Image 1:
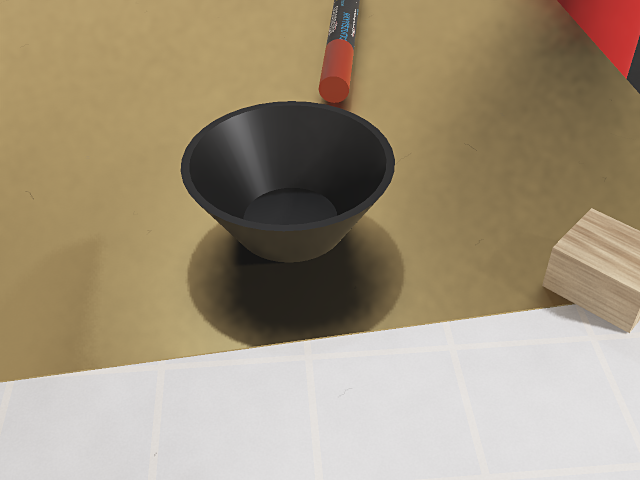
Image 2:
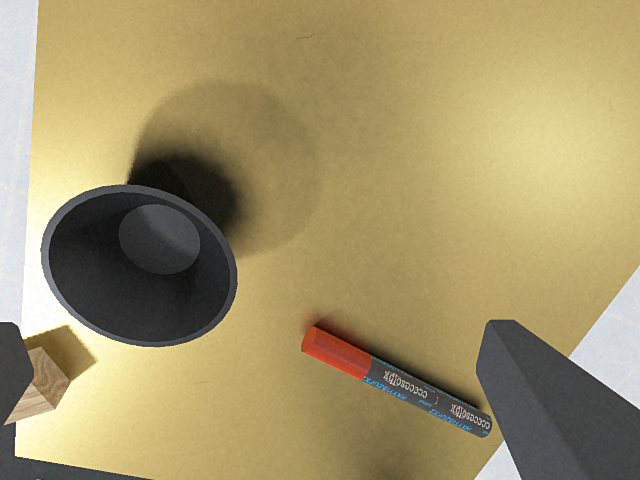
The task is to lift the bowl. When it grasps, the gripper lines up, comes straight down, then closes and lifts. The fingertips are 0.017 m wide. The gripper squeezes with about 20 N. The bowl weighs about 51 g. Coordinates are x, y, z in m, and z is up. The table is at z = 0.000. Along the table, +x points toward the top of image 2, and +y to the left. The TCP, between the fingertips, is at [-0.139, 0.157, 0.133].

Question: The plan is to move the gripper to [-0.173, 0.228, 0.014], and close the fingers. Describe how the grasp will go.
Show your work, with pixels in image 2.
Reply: Open fingertips: [26, 238] and [247, 239]
Their height above the table: 0.014 m
Way in: clear.
The fingers overlap it by 0.022 m from their tips.
Width at the pads: 0.086 m
Once gripped, the pads press on it head-on.
Weight: about 51 g
Center of mass: [153, 252], 0.007 m horizontally from the middle of where it's gripped
The pads can hold that.
Answer: It's held firmly, and lifts cleanly.
